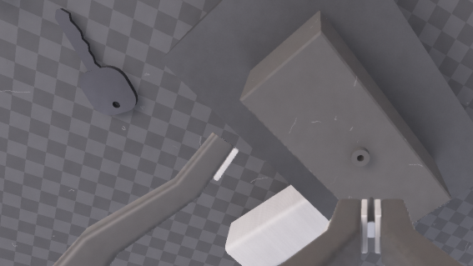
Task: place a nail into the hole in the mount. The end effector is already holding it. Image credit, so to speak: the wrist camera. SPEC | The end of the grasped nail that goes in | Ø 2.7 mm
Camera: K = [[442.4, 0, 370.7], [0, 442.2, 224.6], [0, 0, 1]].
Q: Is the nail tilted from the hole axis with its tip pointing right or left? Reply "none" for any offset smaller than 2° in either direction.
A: Right

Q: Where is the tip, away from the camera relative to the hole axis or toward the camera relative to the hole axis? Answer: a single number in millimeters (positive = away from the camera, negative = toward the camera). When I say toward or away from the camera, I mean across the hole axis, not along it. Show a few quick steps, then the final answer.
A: Tip at (371, 197), hole at (360, 158)
Gap along the axis ≈ 16.9 mm
Pushed straight in, it lands at (367, 176)
Its miss has a component of 19.0 px away from the camera
Scale that way ≈ 2.01 px/mm
Offset = 19.0 / 2.01 = 9.5 mm
Answer: 9.5

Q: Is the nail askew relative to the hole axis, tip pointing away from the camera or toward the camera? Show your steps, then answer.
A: If it were straight, the nail would be seen about 33° from end-on
It's seen about 21° from end-on
Its back end leans 33 - 21 = 12° toward the camera, so its tip points away from the camera
Answer: Away

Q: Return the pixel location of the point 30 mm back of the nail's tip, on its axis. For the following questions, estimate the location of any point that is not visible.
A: (371, 228)

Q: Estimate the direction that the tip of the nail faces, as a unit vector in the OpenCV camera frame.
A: [0.00, -0.42, 0.91]

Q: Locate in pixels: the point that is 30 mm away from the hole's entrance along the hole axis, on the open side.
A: (367, 195)

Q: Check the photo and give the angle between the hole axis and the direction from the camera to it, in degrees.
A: 28°

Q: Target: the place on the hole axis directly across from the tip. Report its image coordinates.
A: (363, 178)

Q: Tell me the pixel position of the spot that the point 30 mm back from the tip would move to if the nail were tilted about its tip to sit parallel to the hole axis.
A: (379, 242)
